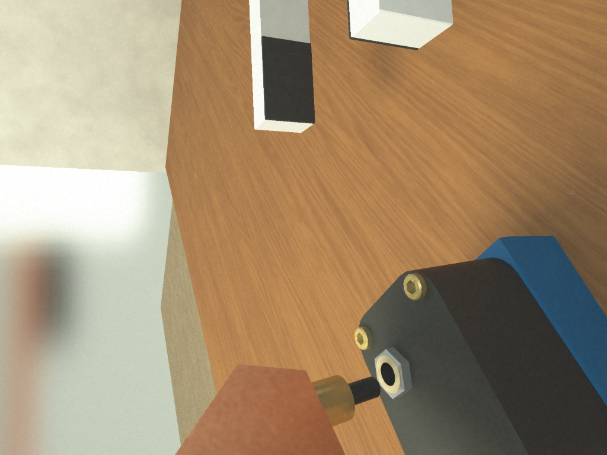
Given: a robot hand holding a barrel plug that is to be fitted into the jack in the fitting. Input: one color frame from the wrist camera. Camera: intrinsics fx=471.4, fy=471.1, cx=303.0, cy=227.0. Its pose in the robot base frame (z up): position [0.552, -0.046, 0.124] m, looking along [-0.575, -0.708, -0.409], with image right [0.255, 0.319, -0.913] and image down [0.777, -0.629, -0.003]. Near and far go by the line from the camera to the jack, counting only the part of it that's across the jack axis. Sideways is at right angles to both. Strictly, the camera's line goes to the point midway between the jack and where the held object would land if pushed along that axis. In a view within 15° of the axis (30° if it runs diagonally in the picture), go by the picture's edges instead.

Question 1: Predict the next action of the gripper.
Move the barrel plug 2 mm toward the top of the picture and 2 mm toward the viewer. Then slide it straight in.
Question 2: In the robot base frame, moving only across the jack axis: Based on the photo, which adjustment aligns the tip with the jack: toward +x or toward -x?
-x
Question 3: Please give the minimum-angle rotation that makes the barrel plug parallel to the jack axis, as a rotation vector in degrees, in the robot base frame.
[0, -2, 0]
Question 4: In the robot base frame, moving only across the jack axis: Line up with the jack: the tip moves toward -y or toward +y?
+y
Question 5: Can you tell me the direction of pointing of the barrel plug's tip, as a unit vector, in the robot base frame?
[-0.14, 0.01, -0.99]
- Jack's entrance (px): [387, 374]
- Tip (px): [376, 386]
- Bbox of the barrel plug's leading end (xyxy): [371, 378, 380, 393]
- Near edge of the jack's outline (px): [394, 372]
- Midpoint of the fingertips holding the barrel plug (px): [268, 401]
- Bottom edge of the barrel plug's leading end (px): [378, 393]
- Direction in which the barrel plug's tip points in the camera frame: [0.87, -0.11, 0.48]
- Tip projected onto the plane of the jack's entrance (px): [386, 383]
